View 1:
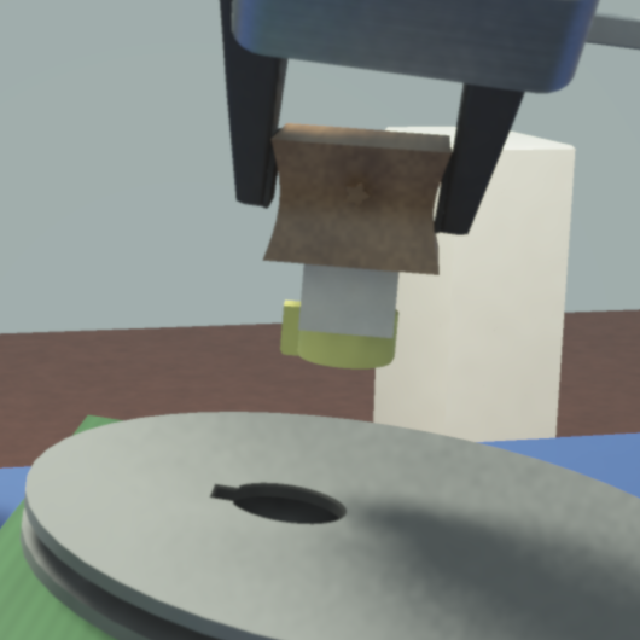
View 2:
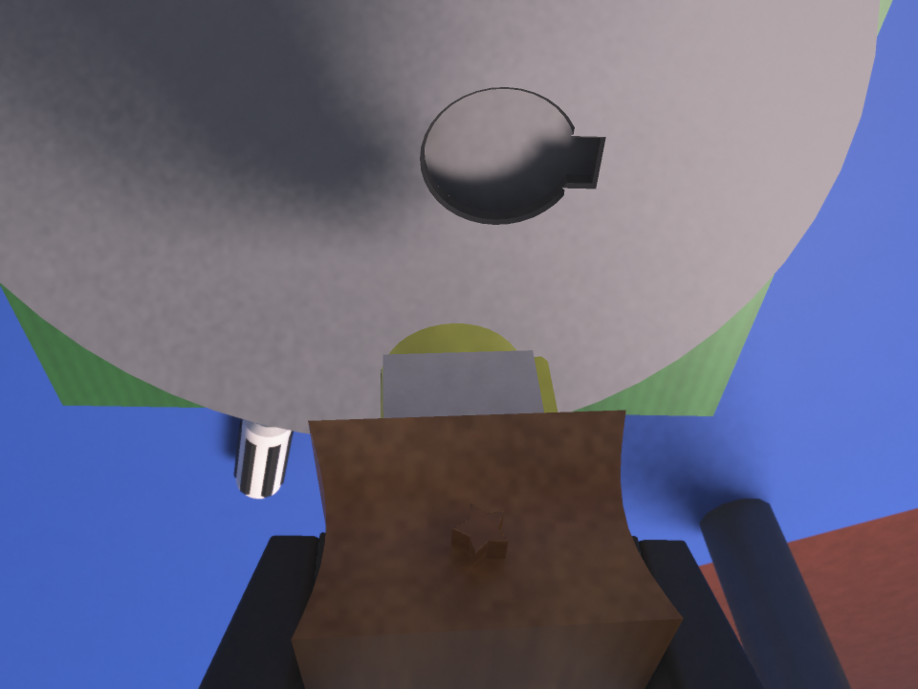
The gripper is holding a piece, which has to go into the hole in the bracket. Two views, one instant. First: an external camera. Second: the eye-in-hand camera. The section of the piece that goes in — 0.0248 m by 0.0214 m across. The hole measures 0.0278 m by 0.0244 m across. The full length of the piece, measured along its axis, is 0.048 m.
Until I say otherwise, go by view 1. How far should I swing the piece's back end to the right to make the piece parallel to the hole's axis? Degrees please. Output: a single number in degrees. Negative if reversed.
3.7

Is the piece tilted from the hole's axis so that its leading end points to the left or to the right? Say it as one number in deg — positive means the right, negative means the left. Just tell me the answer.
3.7

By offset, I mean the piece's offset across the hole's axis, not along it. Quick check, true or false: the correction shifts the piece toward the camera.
True

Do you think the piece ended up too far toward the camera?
No
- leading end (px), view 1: (345, 357)
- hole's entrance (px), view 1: (287, 502)
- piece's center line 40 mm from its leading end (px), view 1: (361, 174)
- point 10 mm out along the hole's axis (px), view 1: (293, 458)
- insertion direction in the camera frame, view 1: [-0.12, 0.96, 0.27]
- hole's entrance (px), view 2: (500, 160)
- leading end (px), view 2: (451, 370)
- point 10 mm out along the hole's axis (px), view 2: (502, 198)
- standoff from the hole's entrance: 29.3 mm
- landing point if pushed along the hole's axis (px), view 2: (451, 246)
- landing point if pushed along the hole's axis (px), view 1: (325, 483)

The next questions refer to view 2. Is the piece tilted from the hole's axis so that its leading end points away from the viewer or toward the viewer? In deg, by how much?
toward, 0.3°

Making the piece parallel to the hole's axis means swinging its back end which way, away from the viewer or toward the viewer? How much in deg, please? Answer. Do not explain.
toward, 0.3°

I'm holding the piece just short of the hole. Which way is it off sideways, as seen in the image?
Left.

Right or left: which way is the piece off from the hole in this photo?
It's off to the left.

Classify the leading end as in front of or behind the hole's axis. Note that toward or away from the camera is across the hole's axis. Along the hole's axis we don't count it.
behind

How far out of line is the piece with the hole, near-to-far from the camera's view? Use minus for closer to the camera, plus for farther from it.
+17.1 mm
